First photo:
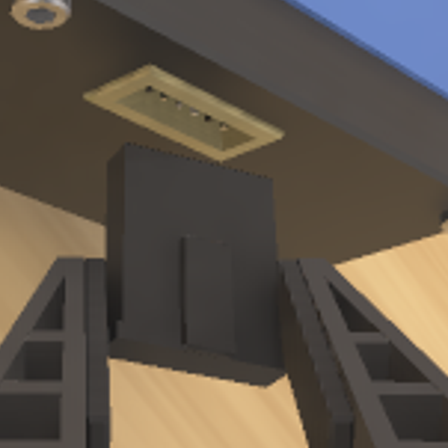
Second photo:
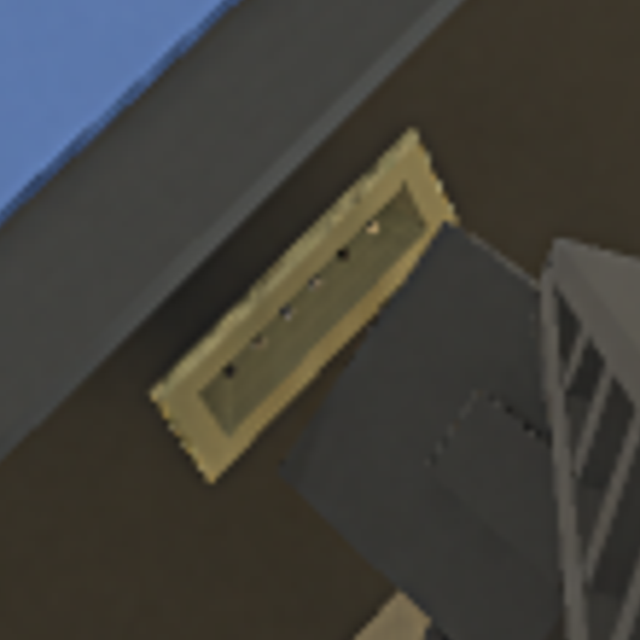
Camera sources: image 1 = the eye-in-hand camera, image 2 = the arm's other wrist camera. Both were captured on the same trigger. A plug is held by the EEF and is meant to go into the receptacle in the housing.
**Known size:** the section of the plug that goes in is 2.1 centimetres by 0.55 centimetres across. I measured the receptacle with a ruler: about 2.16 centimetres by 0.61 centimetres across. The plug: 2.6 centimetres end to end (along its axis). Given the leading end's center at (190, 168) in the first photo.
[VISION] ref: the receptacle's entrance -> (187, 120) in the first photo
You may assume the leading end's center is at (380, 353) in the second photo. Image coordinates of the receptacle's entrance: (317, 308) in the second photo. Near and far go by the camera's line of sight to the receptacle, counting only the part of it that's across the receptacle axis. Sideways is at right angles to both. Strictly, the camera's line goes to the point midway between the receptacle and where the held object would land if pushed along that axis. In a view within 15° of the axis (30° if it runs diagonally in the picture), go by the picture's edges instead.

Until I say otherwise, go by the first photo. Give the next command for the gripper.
Swing the plug's tail end 5° away from the camera, pivoting on its leading end. Twist it 22° clockwise, as seen from its tail end. Then push it straight in.
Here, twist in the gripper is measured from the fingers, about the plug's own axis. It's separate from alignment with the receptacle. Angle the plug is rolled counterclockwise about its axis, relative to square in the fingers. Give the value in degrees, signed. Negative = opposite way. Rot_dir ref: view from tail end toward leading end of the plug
-23
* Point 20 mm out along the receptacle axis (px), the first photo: (193, 267)
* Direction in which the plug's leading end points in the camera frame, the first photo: [0.02, -0.78, 0.63]
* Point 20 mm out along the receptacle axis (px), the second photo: (513, 449)
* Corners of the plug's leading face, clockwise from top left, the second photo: (442, 217), (484, 241), (320, 488), (273, 469)
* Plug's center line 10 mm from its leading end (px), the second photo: (469, 429)
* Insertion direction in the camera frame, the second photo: [-0.68, -0.34, 0.65]
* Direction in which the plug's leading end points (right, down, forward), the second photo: [-0.61, -0.36, 0.71]
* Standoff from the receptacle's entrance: 7 mm
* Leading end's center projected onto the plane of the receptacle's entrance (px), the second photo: (316, 307)
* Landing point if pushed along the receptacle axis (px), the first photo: (188, 120)
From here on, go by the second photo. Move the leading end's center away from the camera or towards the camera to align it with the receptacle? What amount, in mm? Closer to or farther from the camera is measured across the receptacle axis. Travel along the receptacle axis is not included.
0 mm
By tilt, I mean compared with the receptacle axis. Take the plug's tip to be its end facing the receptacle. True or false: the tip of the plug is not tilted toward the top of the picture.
False
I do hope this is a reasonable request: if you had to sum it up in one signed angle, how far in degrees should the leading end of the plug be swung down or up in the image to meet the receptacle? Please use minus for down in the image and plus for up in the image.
-4°
